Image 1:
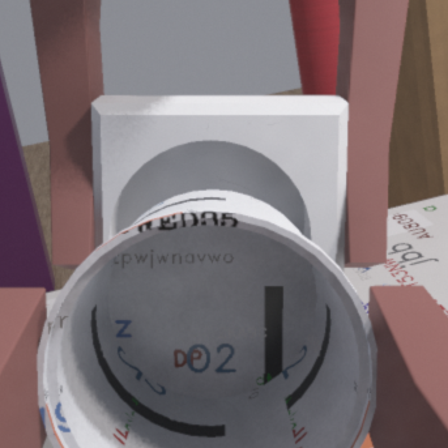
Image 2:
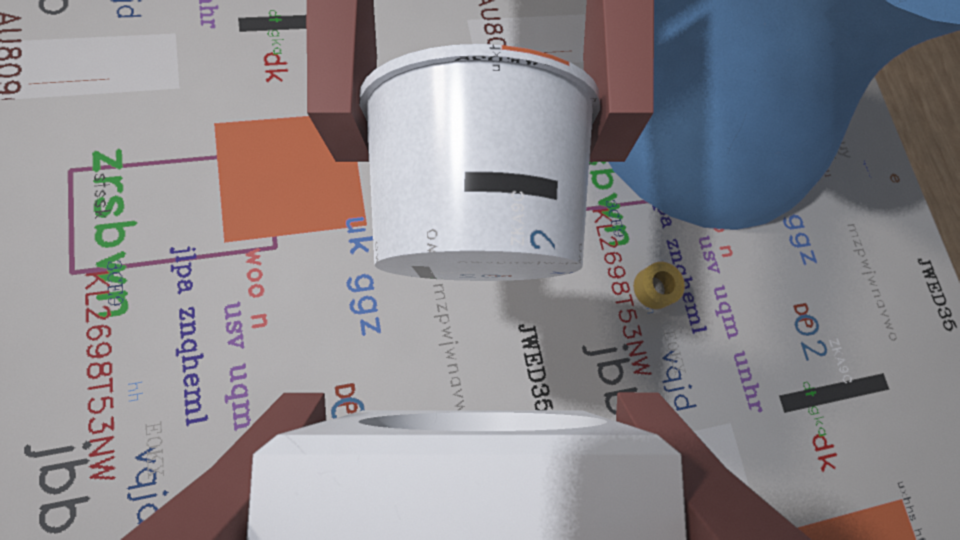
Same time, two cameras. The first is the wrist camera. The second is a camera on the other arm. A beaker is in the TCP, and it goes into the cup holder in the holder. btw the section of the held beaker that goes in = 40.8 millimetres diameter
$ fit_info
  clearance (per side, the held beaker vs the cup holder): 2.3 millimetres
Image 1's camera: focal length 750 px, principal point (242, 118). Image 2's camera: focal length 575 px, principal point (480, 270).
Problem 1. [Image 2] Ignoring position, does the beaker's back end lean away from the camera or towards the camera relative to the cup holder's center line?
Towards

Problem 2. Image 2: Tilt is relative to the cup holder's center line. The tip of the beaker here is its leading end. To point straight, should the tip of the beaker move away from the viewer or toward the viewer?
toward

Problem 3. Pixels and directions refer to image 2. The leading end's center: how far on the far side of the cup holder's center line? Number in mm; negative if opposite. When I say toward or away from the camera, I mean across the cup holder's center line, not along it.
+1.8

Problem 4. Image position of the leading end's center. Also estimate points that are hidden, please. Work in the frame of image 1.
(212, 297)

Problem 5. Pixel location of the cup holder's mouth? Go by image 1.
(210, 239)

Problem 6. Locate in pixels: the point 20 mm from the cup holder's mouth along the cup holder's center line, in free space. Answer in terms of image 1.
(209, 270)

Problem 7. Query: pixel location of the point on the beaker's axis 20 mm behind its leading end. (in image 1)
(210, 339)

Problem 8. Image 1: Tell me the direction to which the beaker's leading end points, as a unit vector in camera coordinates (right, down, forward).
[-0.02, -0.11, 0.99]

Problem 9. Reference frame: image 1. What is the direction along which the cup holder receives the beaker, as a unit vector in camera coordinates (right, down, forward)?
[-0.03, -0.15, 0.99]

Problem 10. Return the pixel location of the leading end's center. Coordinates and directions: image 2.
(478, 268)

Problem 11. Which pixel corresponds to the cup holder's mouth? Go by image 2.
(482, 419)

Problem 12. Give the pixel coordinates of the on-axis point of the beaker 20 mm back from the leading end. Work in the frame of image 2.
(479, 171)

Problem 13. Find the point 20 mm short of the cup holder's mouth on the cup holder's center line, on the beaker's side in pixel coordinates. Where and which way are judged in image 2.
(482, 313)

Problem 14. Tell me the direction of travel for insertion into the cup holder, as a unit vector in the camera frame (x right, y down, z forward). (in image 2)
[0.00, 0.98, -0.18]

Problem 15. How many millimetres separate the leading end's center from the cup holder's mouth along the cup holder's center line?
29.1 mm

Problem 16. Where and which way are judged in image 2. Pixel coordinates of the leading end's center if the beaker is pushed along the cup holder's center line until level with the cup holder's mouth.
(478, 419)

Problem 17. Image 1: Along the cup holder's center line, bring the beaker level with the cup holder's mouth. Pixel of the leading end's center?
(213, 247)
